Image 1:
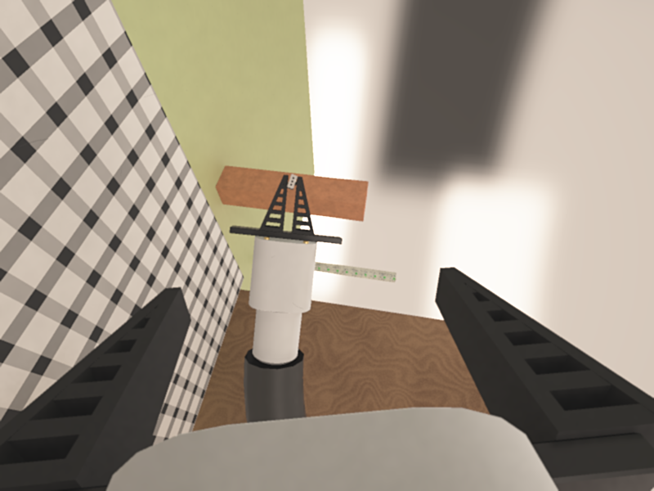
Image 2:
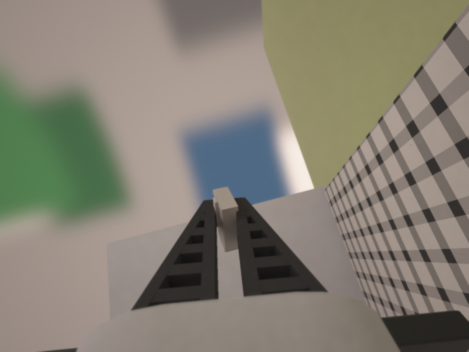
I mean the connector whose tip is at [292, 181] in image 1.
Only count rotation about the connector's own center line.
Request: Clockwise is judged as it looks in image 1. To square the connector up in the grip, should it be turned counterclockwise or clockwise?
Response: Counterclockwise

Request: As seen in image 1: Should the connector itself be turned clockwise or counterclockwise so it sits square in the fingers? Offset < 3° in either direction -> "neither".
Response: Counterclockwise

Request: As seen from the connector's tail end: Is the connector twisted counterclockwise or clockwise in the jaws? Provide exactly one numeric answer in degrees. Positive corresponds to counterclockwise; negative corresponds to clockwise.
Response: 13

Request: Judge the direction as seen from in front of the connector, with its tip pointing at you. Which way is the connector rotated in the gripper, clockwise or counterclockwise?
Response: Clockwise
